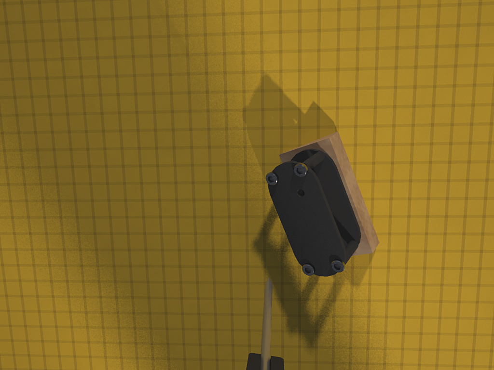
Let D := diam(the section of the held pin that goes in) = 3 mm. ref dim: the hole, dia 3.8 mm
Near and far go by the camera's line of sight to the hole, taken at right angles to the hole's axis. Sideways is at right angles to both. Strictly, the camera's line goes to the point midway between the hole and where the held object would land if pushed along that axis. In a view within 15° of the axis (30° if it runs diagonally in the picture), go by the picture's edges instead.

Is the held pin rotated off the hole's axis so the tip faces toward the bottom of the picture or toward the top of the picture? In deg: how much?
21 deg up

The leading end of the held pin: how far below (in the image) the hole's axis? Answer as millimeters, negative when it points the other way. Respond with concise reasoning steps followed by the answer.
Tip at (269,278), hole at (300,193)
Gap along the axis ≈ 49.4 mm
Pushed straight in, it lands at (318,227)
Its miss has a component of 37.1 px toward the bottom of the picture
Scale that way ≈ 2.08 px/mm
Offset = 37.1 / 2.08 = 17.8 mm
Answer: 17.8

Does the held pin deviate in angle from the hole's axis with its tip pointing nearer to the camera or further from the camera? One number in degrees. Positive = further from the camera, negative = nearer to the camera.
18
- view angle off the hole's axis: 33 deg
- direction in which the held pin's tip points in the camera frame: [0.08, -0.39, 0.92]
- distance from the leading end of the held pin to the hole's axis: 18.9 mm
